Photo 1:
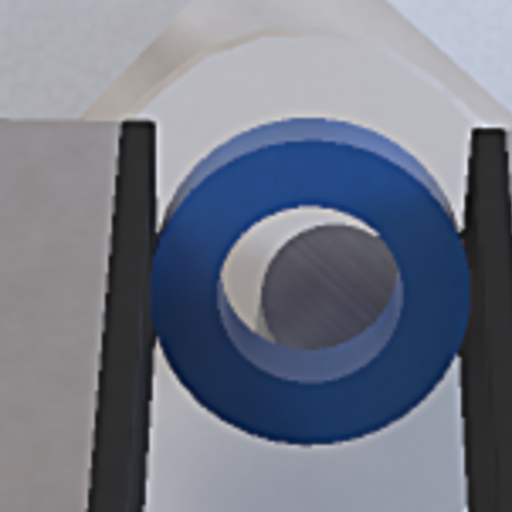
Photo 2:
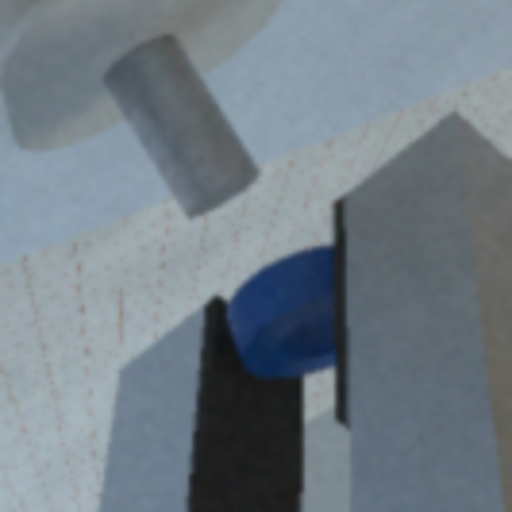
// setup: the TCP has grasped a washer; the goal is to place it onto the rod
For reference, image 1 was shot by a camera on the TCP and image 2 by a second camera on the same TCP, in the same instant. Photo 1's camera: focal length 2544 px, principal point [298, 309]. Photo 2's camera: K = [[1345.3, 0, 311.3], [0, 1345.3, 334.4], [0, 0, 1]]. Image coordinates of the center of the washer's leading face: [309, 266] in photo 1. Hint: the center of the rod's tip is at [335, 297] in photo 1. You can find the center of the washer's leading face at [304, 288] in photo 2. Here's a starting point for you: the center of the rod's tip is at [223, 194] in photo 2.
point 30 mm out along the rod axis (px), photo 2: [401, 478]
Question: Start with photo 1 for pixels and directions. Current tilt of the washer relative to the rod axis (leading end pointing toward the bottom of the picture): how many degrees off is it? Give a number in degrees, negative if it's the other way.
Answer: -23
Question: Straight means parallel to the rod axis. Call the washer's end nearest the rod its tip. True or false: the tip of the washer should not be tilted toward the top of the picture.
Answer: True
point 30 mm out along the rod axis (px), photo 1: [372, 212]
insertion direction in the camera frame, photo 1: [-0.04, 0.11, 0.99]
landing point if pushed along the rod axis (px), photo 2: [238, 183]
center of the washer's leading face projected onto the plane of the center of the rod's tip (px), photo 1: [300, 293]
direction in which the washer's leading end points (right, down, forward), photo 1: [-0.01, -0.29, 0.96]
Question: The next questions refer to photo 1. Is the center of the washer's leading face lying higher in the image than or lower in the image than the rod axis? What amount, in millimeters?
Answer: 0 mm
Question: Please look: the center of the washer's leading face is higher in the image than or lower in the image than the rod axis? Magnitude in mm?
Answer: 0 mm
